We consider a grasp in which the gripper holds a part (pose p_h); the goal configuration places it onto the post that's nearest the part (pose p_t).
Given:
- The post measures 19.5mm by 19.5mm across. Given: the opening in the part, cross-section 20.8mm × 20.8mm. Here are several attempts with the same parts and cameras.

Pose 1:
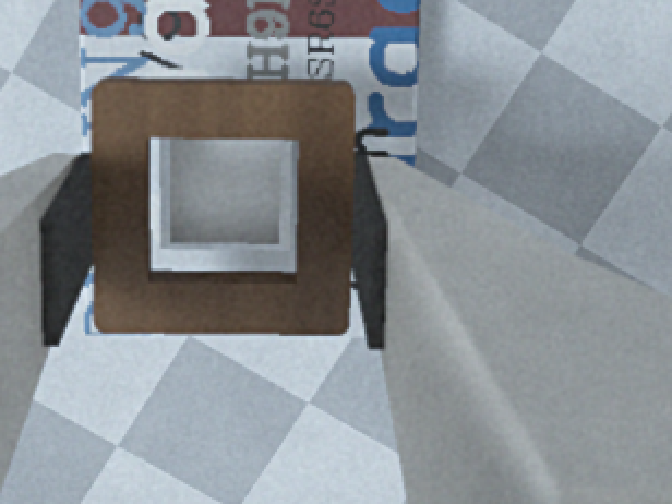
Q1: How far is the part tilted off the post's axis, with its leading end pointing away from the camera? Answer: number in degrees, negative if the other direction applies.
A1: 0
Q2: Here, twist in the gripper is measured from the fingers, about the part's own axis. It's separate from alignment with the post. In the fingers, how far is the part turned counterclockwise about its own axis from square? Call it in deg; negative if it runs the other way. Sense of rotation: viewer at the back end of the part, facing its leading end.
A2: 0
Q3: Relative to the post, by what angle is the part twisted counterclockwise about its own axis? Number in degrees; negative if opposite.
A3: 0
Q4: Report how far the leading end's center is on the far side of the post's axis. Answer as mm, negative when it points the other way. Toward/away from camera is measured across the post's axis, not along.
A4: 0.0
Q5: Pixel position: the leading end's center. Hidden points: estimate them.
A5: [223, 201]

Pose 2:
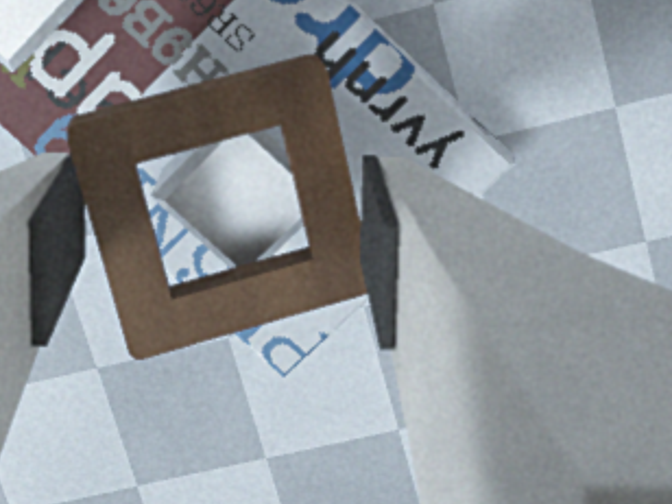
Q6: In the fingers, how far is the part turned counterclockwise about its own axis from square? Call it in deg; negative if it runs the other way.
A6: 13
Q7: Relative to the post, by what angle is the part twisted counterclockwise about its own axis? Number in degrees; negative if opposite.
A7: -34
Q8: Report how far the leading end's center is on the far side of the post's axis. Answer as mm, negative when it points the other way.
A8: -1.3
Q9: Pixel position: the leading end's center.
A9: [223, 201]

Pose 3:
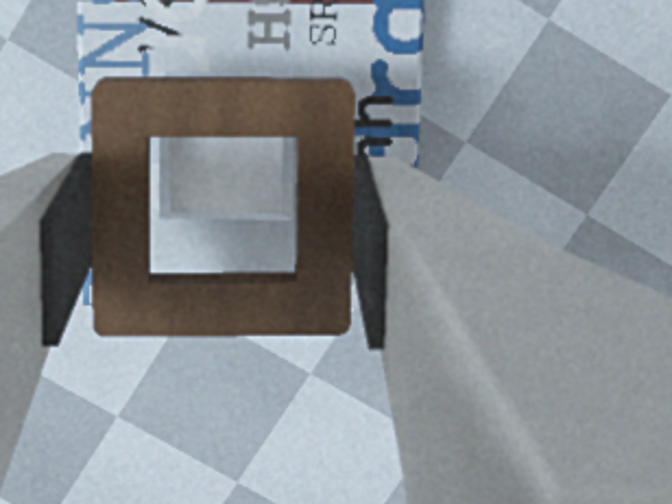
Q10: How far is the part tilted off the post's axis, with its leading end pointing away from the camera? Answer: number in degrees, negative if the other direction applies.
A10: 5
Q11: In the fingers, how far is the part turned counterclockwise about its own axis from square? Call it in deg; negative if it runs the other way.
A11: 0
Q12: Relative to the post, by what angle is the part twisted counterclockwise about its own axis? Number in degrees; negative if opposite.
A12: 0
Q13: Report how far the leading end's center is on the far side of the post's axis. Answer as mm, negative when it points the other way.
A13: 5.5
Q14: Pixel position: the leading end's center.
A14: [223, 201]

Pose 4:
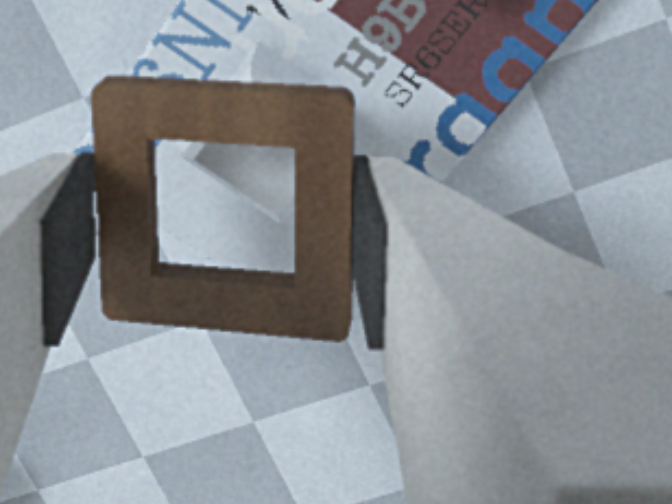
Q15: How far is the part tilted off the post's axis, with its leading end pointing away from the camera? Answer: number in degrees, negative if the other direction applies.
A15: 2
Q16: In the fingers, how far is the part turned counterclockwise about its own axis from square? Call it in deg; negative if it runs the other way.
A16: 1
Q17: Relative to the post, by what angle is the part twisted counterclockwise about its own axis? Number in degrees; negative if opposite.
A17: 36
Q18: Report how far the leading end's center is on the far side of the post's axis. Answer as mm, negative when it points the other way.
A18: 2.4
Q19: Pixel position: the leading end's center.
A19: [227, 201]

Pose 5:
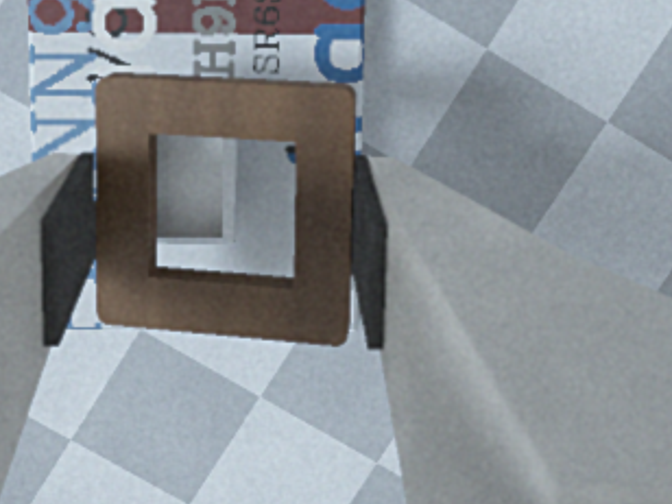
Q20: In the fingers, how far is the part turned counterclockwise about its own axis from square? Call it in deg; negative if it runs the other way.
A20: 0
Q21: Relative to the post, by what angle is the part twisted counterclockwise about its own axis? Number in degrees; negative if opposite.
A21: 0
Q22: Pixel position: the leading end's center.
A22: [227, 201]

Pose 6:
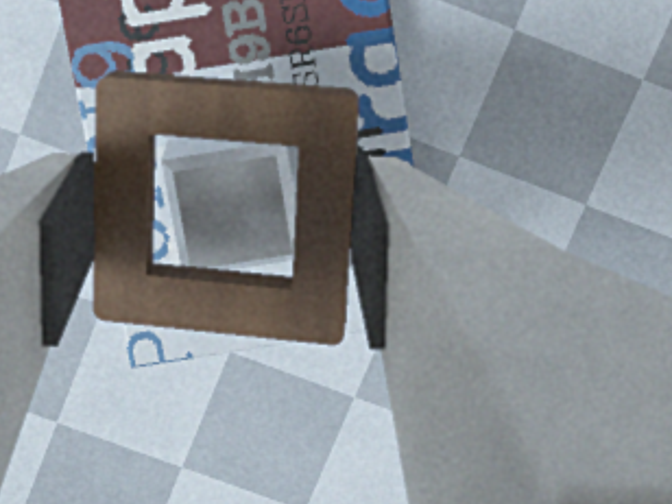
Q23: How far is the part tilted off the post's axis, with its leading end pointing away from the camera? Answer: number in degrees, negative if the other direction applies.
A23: -2
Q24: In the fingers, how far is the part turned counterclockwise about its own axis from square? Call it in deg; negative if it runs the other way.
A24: -2
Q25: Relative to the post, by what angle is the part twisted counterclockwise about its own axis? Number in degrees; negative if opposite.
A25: -12
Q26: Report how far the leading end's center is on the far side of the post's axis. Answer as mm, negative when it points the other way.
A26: -6.1
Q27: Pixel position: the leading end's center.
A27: [225, 201]
